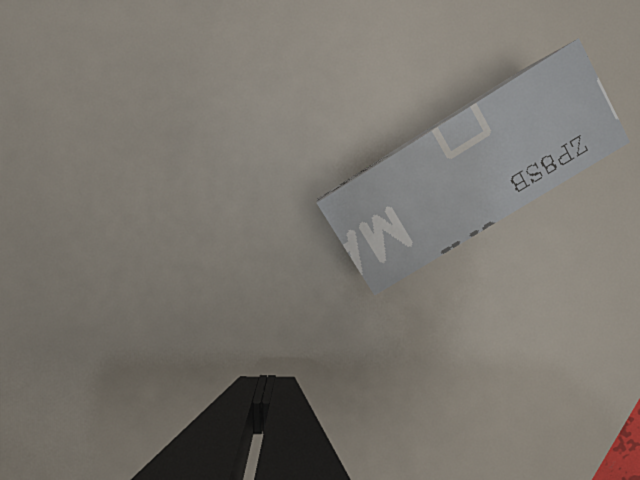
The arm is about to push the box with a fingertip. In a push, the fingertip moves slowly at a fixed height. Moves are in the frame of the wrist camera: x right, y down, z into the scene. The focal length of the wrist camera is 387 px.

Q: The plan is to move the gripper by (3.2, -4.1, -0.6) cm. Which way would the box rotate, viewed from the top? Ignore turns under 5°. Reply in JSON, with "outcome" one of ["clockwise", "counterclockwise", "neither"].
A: {"outcome": "neither"}

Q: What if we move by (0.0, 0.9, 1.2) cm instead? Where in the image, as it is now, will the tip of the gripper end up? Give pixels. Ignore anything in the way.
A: (272, 402)

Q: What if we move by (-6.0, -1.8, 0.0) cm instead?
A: (74, 329)

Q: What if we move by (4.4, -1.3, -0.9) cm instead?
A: (417, 356)

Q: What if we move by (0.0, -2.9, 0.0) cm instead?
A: (268, 294)

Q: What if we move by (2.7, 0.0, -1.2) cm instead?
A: (358, 405)
